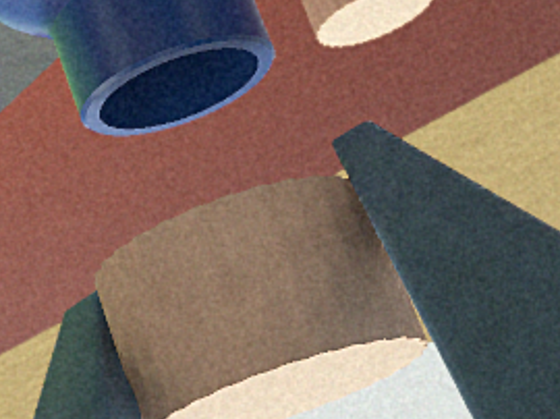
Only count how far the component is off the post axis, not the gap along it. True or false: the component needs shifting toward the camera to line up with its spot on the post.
True
